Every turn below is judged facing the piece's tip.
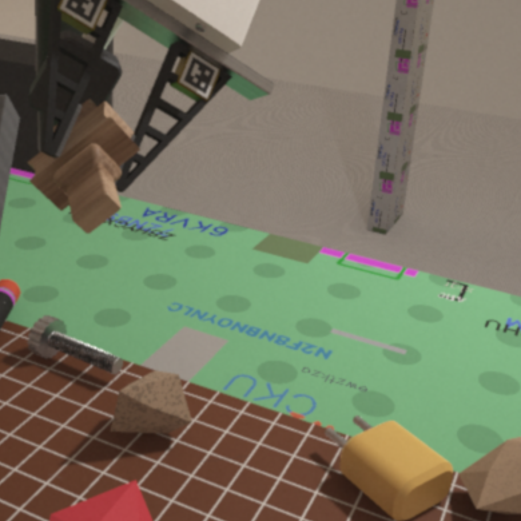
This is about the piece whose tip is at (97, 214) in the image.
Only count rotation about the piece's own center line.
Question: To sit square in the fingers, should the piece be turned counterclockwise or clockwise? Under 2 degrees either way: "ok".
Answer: Counterclockwise
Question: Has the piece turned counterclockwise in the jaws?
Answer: No
